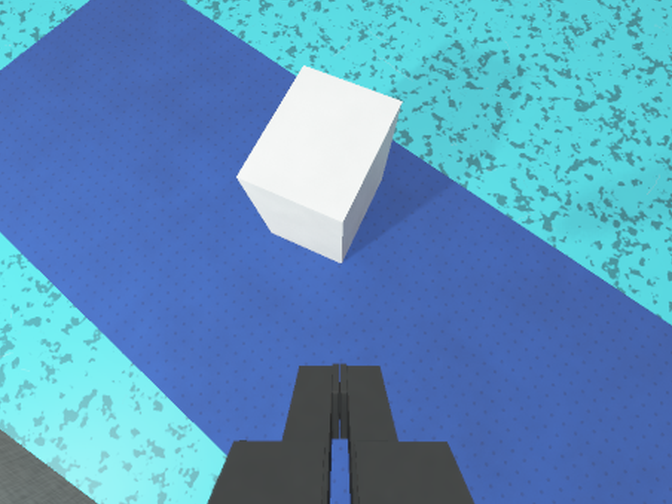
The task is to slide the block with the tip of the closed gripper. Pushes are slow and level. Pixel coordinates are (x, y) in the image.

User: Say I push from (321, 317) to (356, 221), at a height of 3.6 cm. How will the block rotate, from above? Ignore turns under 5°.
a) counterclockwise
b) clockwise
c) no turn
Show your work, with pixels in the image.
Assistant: In the image, it goes mostly up.
The center of mass is at (325, 178).
The push's line passes right of the center of mass.
Pushing up, right of the center of mass, turns it counterclockwise.
Answer: a
